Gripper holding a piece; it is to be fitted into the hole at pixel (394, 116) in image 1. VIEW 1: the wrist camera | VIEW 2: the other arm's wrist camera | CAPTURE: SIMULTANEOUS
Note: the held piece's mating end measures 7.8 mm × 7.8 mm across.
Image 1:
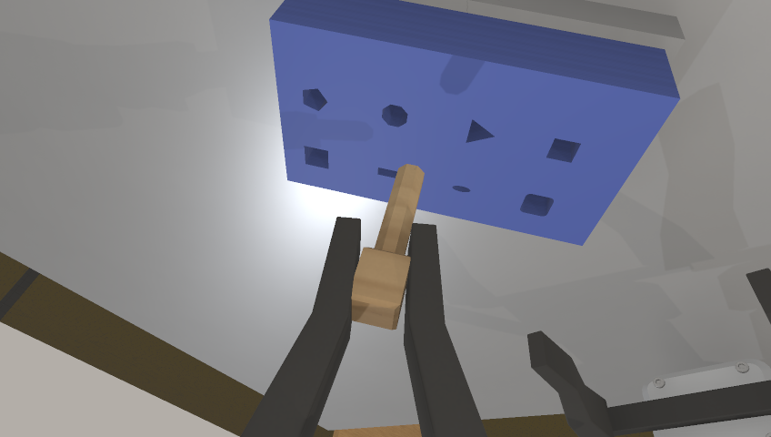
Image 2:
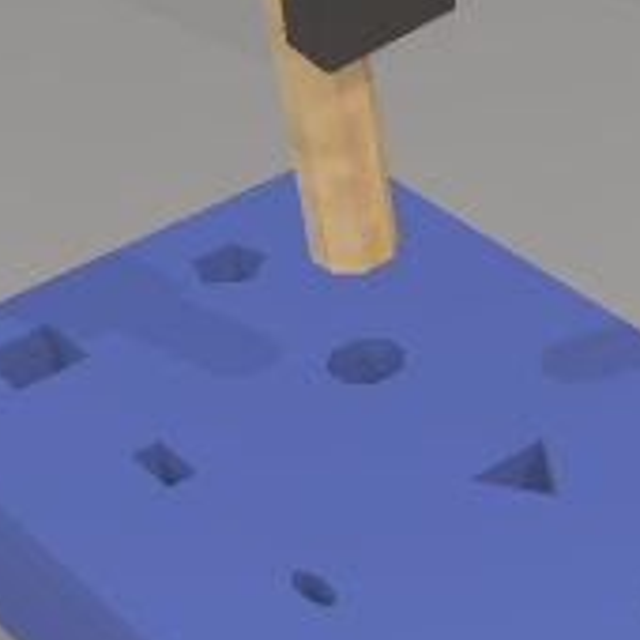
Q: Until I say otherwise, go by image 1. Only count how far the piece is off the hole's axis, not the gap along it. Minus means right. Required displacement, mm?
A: 10.1 mm
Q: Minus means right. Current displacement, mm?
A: -10.1 mm
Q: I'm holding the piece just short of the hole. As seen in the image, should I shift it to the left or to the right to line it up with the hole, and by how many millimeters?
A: To the left, 10.1 mm
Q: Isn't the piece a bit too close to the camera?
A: No
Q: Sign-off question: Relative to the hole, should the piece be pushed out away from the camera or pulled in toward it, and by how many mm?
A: In toward the camera, 3.5 mm
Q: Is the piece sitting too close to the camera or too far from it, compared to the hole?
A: Too far
